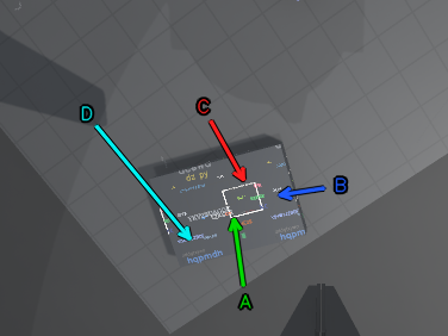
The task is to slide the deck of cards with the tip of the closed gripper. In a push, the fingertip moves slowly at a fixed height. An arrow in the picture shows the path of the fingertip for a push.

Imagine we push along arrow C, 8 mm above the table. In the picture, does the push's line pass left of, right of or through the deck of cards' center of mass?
Right of it

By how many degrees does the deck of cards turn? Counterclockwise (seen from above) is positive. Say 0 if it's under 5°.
-20
